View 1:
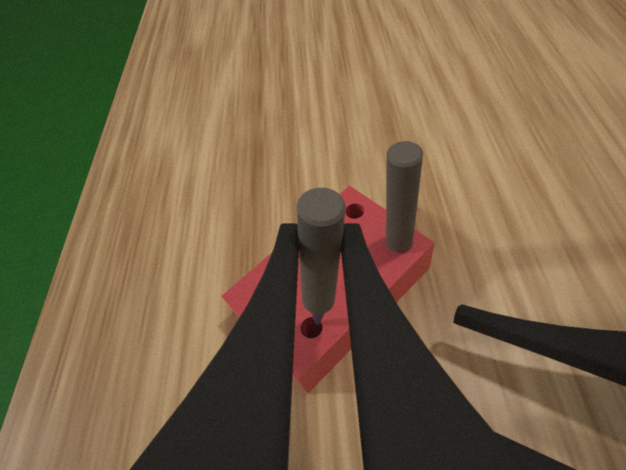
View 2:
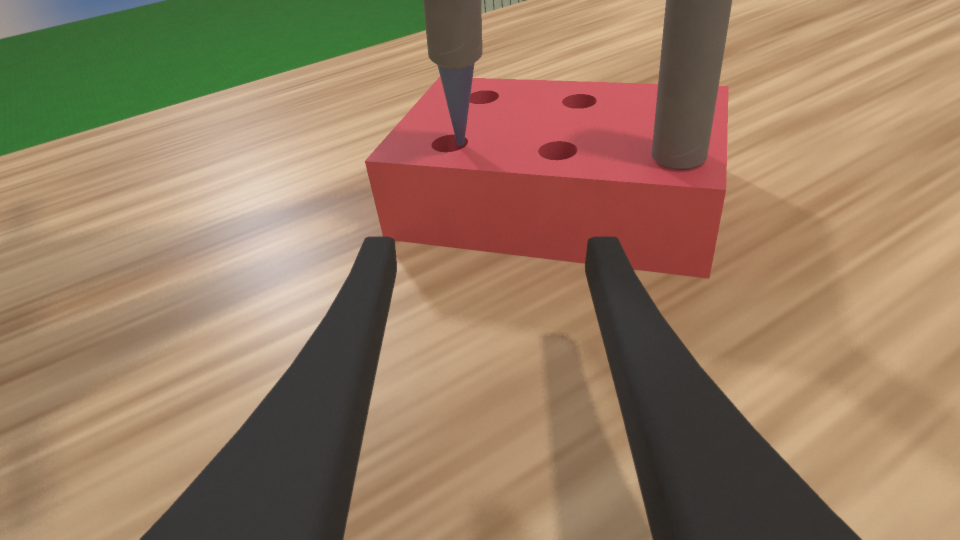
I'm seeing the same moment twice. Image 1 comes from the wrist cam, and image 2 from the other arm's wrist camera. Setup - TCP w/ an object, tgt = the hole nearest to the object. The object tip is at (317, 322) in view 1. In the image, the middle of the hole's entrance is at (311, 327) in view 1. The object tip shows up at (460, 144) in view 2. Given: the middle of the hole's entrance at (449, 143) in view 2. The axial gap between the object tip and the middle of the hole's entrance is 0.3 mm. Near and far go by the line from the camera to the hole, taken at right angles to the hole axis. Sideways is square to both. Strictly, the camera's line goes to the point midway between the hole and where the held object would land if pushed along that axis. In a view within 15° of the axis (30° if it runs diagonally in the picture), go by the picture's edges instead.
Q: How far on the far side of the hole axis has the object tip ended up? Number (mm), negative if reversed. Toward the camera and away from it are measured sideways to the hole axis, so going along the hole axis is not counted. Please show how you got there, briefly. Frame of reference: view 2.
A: View 2: bottom at (460, 144), hole at (449, 143)
View 1: bottom at (317, 322), hole at (311, 327)
Let g be the gap along the axis, d the offset away from view 2's camera, and s the offset to the right in view 2
s ≈ 3.0 mm
In view 2 it looks -0.6 mm out along the axis: 0.89 g + 0.45 d = -0.6
In view 1 it looks 3.5 mm across the axis (right is positive): -0.69 d + 0.72 s = 3.5
Solving: g = 0.3 mm, d = -1.9 mm
Answer: -1.9

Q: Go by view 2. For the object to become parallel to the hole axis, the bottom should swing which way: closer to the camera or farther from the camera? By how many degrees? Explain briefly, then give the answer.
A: If it were straight, the object would be seen about 63° from end-on
It's seen about 55° from end-on
Its rear end leans 63 - 55 = 8° closer to the camera, so its bottom points farther from the camera
Answer: 8 degrees closer

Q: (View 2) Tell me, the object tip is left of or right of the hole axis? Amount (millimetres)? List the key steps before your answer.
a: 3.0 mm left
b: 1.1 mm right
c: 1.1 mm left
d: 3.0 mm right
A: Bottom at (460, 144), hole at (449, 143)
Gap along the axis ≈ 0.3 mm
Pushed straight in, it lands at (460, 145)
Its miss has a component of 10.7 px right
Scale that way ≈ 3.54 px/mm
Offset = 10.7 / 3.54 = 3.0 mm
Answer: d
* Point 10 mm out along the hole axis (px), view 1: (308, 319)
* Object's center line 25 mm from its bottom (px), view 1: (318, 300)
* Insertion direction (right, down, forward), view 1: [0.15, 0.53, 0.83]
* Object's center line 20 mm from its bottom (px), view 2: (456, 79)
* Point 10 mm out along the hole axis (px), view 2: (445, 110)
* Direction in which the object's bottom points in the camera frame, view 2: [0.03, 0.68, 0.73]
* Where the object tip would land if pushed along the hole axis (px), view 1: (317, 323)

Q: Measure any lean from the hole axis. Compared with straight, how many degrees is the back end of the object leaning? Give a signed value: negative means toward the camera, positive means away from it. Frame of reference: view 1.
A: -4°

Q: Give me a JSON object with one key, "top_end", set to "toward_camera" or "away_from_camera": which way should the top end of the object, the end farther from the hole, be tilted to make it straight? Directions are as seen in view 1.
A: {"top_end": "away_from_camera"}

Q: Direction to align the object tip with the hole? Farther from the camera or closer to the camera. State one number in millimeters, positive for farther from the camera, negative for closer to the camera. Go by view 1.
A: -0.8

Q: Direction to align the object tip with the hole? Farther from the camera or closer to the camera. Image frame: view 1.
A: Closer
